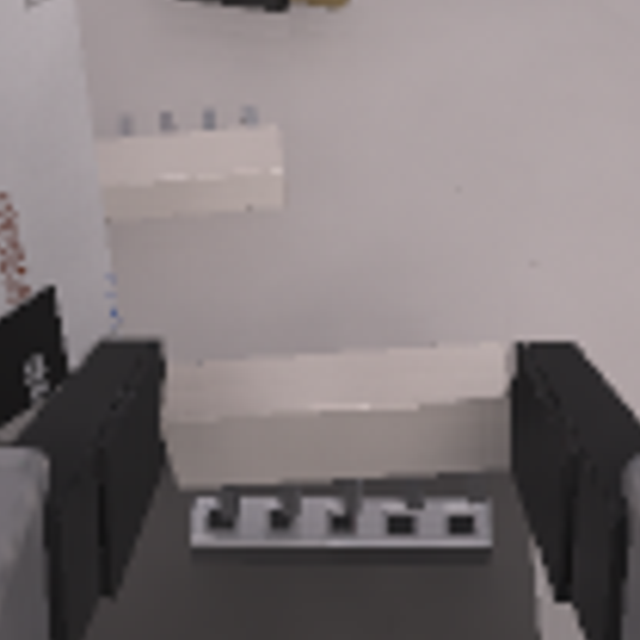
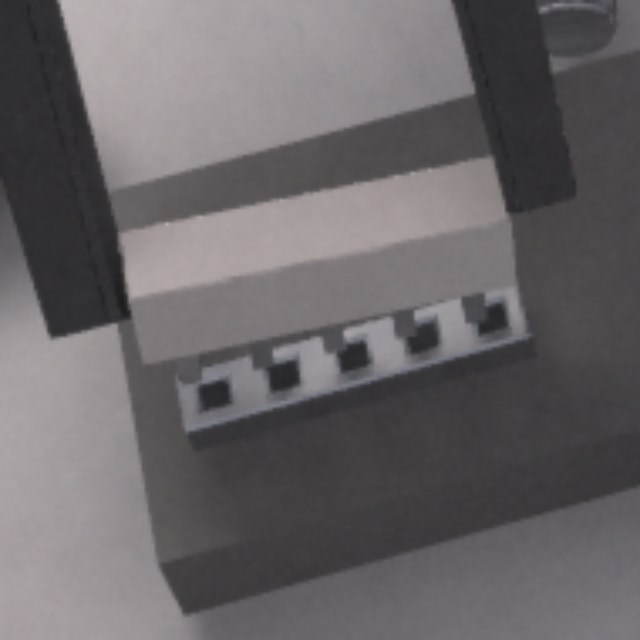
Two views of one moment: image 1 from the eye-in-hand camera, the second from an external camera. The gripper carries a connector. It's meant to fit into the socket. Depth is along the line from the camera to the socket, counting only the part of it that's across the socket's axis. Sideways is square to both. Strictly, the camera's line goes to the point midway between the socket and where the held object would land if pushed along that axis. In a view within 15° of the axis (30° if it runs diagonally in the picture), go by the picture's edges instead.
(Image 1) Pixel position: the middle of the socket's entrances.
(341, 519)
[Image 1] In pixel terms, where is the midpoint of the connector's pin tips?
(352, 504)
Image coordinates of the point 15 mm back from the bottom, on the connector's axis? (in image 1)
(340, 430)
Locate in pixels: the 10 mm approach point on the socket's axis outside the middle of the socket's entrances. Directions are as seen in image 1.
(341, 472)
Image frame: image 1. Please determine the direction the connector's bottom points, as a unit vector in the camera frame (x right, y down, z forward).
[0.13, 0.69, 0.71]
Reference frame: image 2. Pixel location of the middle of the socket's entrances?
(352, 354)
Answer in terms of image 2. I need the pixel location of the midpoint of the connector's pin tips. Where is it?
(334, 343)
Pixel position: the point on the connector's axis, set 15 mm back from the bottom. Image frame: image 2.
(322, 272)
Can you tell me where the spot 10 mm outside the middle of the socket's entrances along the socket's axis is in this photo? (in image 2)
(335, 310)
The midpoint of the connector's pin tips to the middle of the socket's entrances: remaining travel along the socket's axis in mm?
3.2 mm
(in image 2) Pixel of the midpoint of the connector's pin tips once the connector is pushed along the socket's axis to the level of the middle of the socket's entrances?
(339, 358)
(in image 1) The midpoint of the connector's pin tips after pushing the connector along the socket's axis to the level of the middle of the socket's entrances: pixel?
(352, 519)
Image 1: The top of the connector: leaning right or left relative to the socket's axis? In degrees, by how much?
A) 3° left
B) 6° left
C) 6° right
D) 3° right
B
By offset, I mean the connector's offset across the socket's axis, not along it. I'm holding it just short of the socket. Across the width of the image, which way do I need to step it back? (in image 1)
To the left.
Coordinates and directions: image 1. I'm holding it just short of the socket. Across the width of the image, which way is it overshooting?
To the right.
